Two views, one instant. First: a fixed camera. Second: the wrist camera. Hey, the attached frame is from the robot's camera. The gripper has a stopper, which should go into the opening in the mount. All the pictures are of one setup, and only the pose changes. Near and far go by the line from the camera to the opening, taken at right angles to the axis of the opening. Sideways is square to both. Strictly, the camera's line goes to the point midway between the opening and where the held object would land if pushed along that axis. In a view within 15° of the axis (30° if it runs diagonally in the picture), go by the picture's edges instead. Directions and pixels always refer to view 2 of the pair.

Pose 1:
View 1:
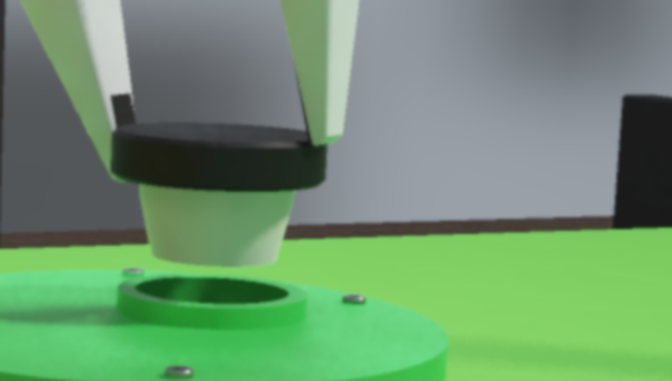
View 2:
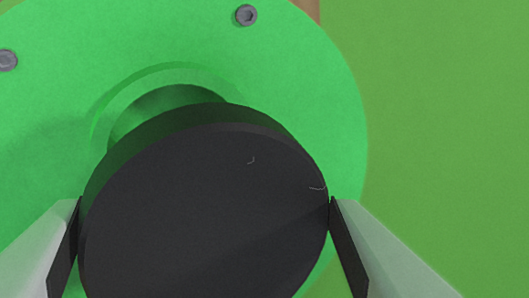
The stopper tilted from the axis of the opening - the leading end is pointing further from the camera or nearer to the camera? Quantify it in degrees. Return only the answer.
0°
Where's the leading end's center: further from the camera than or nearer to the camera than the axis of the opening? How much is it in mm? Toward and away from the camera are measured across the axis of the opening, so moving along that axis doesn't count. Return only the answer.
nearer, 0.2 mm
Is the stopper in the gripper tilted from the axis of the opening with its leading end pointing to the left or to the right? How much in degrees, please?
0°
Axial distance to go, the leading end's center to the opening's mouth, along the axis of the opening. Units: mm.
6.9 mm

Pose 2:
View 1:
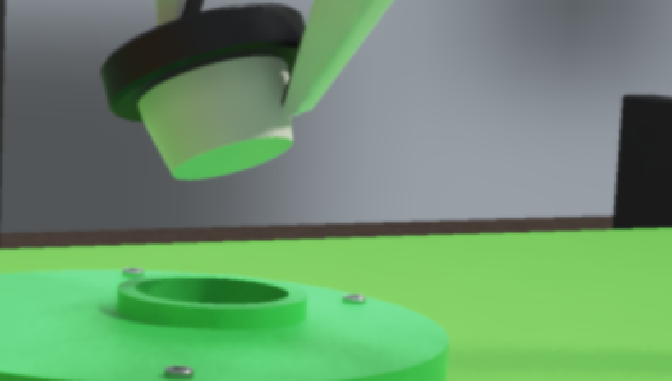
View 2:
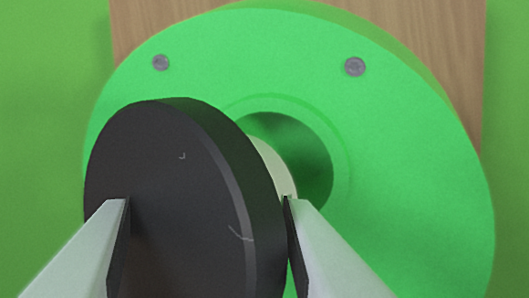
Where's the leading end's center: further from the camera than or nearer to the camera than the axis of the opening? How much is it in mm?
nearer, 6.3 mm
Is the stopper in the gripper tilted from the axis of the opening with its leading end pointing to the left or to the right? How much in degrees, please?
right, 26°
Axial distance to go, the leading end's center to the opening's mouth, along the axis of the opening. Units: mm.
27.0 mm

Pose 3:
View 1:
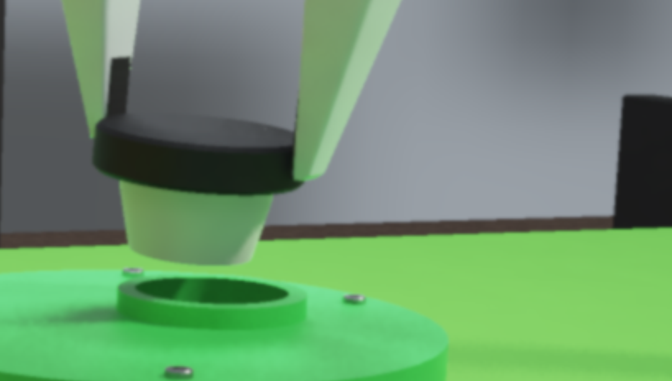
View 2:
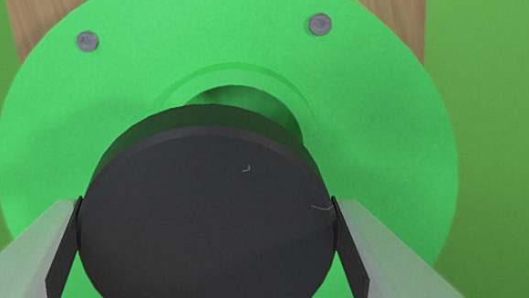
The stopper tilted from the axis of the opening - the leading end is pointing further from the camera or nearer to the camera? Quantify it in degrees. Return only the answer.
nearer, 1°
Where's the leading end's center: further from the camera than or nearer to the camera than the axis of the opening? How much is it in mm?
nearer, 0.6 mm
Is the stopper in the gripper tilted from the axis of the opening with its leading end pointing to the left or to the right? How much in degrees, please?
left, 4°
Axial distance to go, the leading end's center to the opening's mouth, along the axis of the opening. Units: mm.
7.2 mm

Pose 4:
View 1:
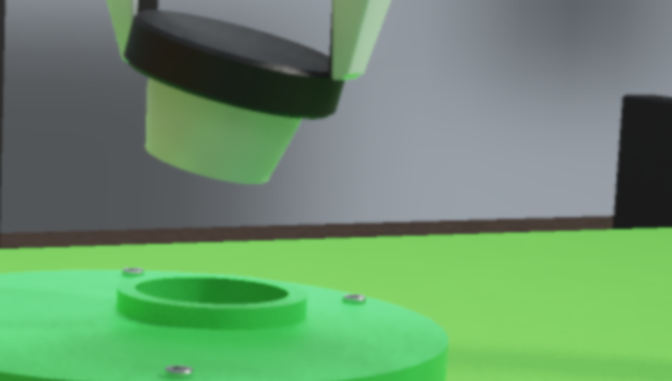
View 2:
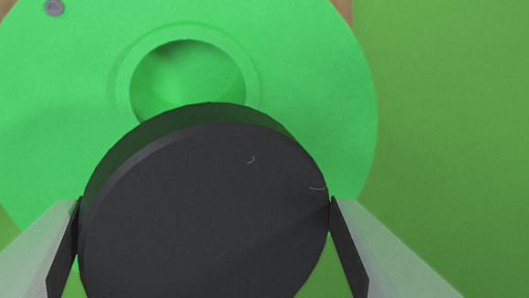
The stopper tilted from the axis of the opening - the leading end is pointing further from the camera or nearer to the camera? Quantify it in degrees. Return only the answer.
further, 3°
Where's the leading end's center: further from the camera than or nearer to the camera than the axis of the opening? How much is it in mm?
further, 4.0 mm
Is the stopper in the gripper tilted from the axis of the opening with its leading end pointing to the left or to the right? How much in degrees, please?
left, 14°
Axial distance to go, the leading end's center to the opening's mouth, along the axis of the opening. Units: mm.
26.9 mm

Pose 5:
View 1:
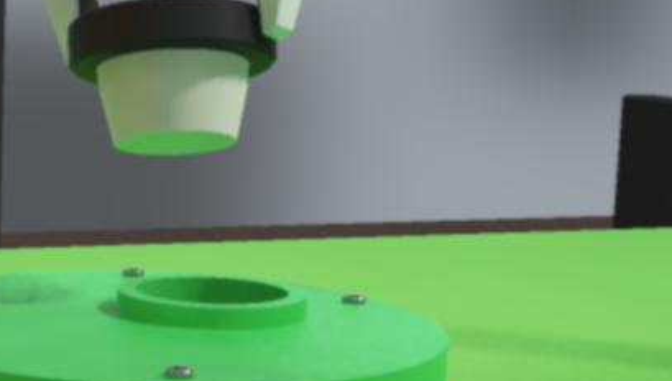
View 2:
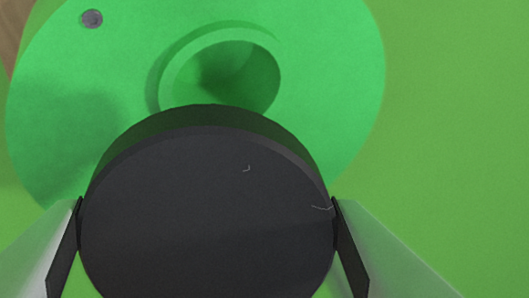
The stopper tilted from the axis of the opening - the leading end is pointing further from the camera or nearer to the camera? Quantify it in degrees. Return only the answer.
further, 15°
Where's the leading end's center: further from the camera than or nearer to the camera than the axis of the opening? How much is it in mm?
nearer, 7.5 mm
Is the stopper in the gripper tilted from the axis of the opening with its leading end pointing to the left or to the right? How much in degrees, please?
right, 8°
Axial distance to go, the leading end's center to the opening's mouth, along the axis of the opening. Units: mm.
29.4 mm
